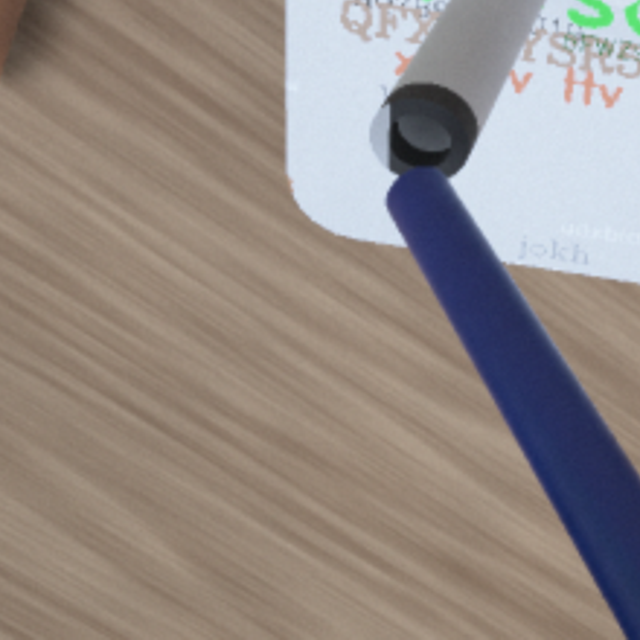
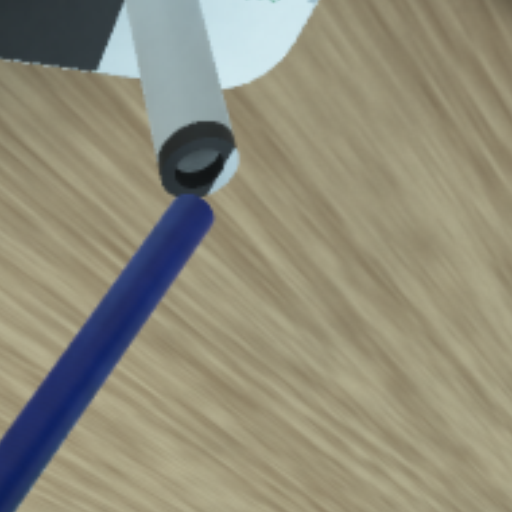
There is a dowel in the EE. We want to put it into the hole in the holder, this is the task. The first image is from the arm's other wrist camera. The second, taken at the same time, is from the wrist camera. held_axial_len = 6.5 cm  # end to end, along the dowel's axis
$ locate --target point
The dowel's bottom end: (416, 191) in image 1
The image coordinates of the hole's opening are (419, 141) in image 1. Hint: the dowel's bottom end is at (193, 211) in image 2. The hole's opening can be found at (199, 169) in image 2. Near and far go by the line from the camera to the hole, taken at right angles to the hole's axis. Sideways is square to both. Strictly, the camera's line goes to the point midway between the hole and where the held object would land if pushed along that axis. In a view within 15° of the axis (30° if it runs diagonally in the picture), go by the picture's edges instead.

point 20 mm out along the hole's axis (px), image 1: (325, 308)
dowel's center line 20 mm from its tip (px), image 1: (510, 348)
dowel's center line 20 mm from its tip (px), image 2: (104, 338)
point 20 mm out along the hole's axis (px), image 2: (232, 315)
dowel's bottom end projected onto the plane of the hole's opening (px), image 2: (184, 167)
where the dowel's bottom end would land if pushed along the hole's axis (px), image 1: (441, 144)

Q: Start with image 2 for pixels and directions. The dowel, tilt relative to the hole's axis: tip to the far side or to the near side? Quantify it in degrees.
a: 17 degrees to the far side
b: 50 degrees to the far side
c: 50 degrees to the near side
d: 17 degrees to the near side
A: a

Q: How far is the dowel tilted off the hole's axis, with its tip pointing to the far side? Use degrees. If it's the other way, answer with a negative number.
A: +17

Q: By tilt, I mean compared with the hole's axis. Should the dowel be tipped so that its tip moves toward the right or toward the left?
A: Its tip should move toward the left.

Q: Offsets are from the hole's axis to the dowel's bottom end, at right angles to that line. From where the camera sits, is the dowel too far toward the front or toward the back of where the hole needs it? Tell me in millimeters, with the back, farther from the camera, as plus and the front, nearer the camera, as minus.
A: -1.0 mm

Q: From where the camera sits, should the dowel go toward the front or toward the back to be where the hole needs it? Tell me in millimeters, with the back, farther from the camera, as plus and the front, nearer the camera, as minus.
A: +1.0 mm
